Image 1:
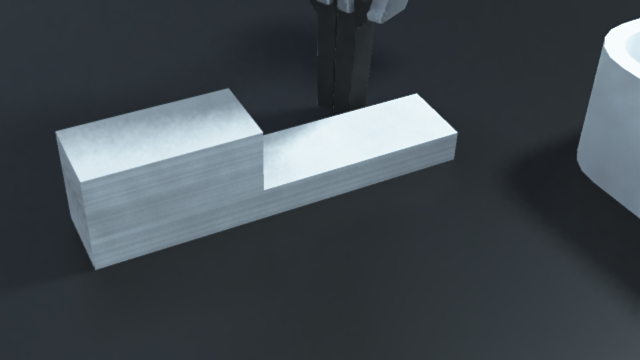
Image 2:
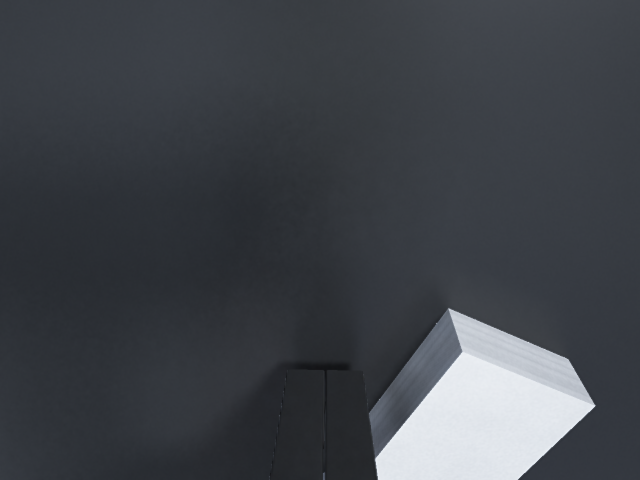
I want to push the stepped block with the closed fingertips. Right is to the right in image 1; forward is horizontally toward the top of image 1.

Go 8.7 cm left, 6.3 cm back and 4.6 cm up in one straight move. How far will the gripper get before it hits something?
About 6.4 cm
